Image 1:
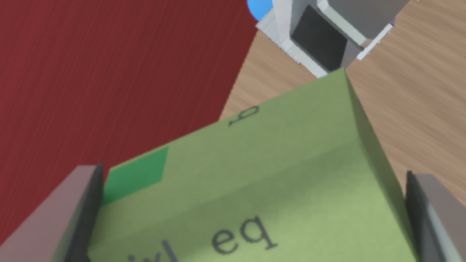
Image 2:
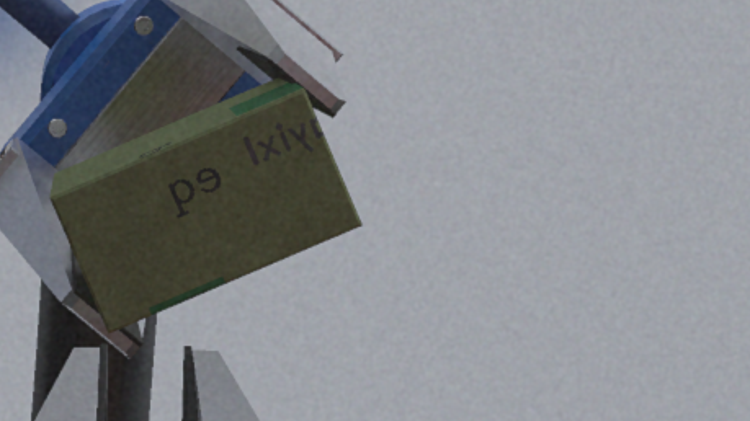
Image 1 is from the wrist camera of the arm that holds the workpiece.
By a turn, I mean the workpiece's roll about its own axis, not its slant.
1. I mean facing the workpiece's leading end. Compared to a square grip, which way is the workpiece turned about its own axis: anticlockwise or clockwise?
Clockwise
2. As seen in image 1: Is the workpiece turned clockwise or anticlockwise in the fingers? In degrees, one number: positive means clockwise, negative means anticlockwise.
-27
